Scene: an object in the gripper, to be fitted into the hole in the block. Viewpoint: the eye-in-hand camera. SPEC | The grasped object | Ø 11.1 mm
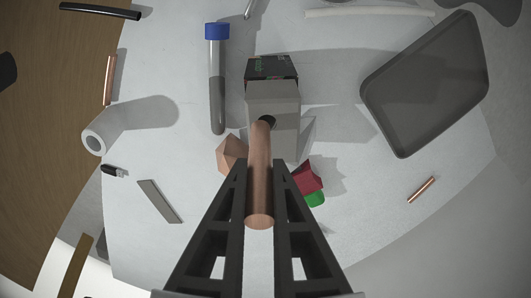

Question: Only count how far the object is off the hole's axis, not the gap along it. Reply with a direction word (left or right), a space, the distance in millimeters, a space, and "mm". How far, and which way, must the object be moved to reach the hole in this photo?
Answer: right 3.8 mm
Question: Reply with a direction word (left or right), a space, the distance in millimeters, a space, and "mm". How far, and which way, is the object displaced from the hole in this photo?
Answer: left 3.8 mm
